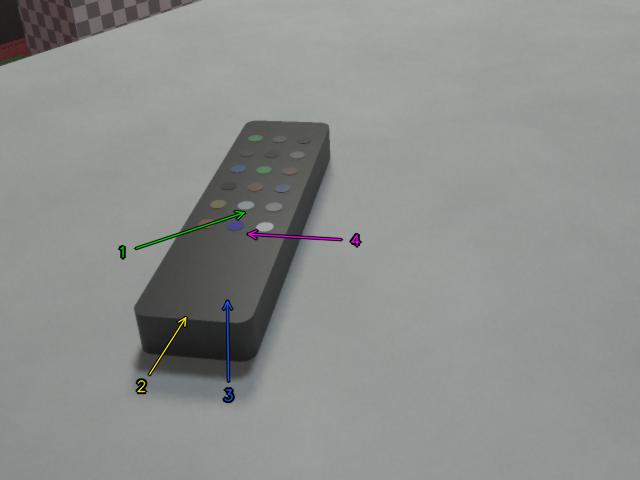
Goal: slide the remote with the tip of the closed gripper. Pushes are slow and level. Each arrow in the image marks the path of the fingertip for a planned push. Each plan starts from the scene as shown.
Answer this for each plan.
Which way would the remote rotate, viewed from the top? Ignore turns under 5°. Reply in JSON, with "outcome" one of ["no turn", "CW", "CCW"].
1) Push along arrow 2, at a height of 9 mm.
{"outcome": "no turn"}
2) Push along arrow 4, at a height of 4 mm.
{"outcome": "CW"}
